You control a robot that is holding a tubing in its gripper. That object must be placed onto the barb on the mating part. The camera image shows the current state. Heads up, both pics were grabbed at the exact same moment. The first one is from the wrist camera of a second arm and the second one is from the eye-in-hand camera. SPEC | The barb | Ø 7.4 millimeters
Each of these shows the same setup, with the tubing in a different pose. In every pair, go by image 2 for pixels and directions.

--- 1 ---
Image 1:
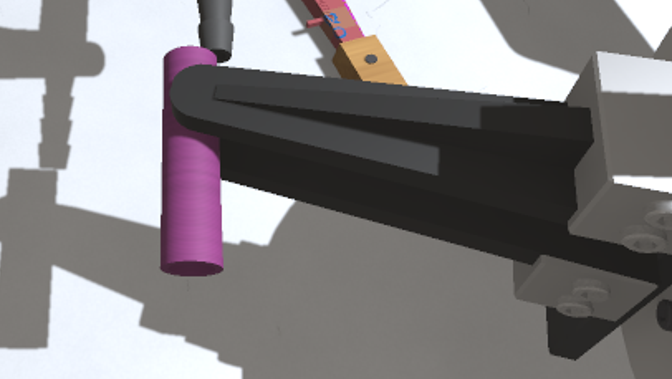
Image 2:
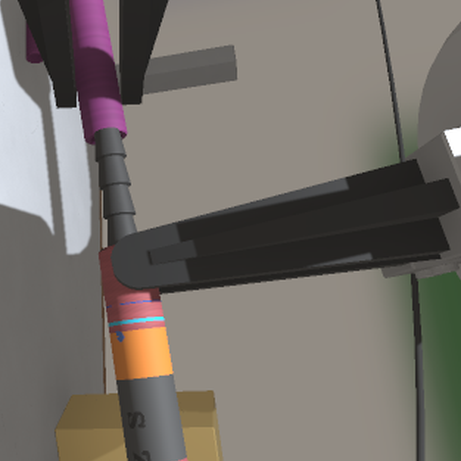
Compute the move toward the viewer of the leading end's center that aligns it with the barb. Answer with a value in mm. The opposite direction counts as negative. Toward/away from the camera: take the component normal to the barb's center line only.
5.2
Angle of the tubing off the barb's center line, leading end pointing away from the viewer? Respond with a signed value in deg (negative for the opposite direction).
0.0
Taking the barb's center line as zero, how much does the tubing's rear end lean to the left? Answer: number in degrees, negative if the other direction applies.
1.0
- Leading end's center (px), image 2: (106, 138)
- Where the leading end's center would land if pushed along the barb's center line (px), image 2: (106, 139)

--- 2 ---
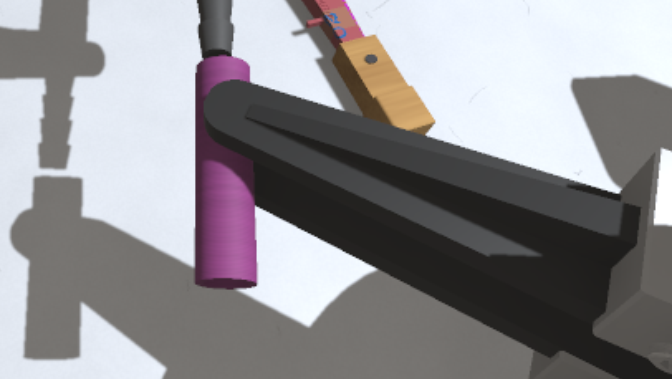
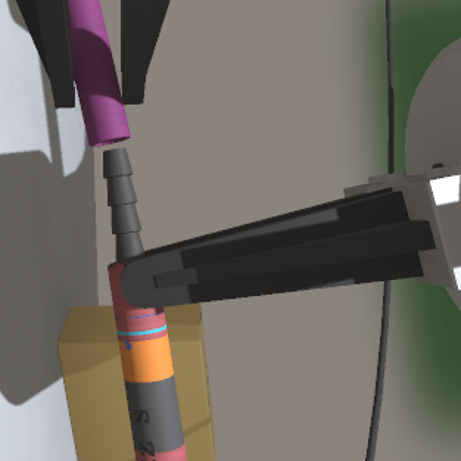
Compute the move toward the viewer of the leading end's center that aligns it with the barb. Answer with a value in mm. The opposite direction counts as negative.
-1.1
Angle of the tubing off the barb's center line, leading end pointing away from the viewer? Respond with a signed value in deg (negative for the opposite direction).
-1.0
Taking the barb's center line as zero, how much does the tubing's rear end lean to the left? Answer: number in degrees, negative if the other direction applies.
4.2
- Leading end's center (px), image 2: (110, 141)
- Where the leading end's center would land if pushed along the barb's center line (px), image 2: (111, 149)
